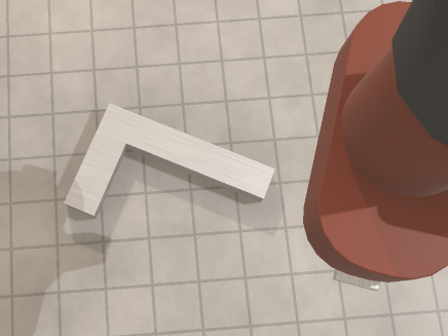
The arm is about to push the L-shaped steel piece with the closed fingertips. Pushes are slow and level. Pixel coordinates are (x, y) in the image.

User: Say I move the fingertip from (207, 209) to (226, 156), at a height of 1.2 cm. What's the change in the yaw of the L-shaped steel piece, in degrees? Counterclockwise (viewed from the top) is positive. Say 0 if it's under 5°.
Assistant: 20
